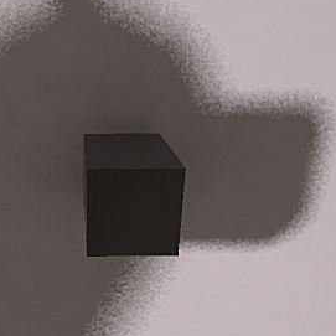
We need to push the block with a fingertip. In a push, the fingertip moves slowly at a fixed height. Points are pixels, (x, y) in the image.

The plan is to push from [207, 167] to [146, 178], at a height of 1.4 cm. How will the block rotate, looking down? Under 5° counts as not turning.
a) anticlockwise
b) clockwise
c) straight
c
